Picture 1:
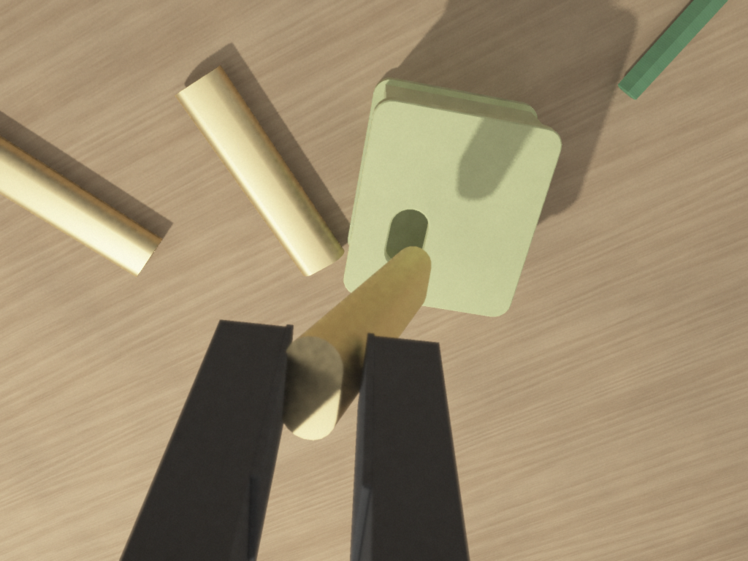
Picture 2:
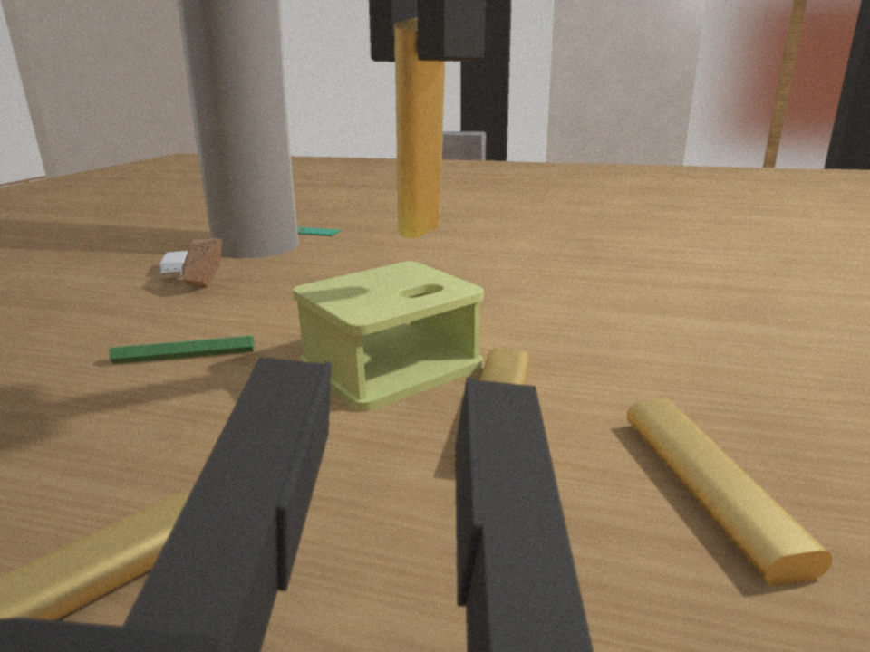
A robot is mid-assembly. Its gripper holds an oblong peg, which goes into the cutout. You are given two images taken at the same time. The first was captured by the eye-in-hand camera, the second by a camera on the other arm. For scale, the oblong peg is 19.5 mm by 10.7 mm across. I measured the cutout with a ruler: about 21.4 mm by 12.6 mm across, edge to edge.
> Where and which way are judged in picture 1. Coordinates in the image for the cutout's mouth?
(407, 239)
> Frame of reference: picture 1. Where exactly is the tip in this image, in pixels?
(410, 278)
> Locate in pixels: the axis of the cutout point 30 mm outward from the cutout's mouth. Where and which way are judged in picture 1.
(411, 281)
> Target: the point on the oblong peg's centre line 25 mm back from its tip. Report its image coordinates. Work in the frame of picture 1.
(390, 301)
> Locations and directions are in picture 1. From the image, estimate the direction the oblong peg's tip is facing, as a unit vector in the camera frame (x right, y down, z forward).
[0.27, -0.24, 0.93]
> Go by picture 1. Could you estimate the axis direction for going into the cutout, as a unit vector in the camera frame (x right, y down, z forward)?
[0.01, -0.46, 0.89]
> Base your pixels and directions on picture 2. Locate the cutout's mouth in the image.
(420, 290)
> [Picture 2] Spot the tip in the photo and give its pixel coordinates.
(418, 227)
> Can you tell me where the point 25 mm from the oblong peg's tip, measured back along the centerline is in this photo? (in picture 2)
(419, 174)
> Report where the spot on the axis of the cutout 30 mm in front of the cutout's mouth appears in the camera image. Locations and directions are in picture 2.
(418, 223)
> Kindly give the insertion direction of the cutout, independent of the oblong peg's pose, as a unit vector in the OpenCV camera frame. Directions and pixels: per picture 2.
[0.01, 0.92, 0.38]
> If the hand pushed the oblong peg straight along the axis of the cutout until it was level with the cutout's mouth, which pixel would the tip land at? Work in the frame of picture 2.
(420, 290)
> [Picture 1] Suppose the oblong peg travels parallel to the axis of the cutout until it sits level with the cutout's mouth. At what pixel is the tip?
(407, 239)
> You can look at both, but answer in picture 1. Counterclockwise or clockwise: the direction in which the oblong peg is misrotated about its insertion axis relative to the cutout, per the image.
counterclockwise
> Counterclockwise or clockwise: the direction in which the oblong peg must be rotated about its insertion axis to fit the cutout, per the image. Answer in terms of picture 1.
clockwise
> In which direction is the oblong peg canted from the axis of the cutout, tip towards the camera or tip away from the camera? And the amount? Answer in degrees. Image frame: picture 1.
14.9° away
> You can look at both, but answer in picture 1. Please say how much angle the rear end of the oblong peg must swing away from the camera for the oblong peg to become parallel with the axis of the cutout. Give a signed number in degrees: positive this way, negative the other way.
14.9
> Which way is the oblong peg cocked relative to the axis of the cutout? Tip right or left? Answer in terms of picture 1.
Right
